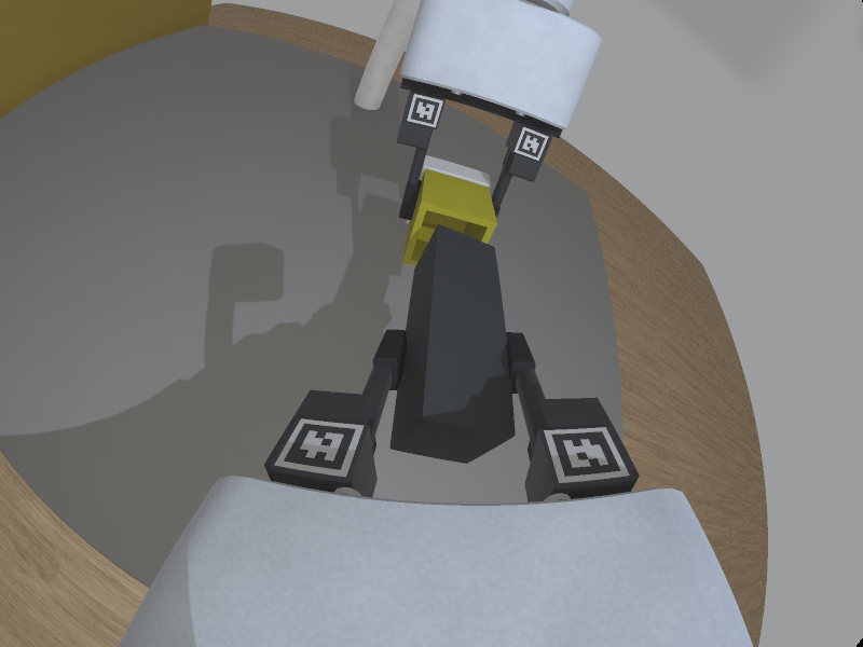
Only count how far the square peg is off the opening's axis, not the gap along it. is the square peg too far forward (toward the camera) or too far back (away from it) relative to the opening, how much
too far forward, 4.7 mm
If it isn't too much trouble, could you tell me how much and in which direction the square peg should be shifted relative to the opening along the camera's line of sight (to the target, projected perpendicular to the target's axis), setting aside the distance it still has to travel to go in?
4.7 mm away from the camera
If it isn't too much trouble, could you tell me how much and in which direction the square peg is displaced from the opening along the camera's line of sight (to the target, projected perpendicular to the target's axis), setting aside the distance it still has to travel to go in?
4.7 mm toward the camera
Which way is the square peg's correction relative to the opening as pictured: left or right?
Left
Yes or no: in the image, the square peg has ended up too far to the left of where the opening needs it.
No
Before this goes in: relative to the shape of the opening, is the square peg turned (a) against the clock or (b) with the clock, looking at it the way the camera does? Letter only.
b
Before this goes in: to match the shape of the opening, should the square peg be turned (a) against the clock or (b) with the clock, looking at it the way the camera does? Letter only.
a
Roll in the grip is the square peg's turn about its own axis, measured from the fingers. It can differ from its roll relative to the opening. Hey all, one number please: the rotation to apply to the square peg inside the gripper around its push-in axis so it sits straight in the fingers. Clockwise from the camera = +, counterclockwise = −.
-25°
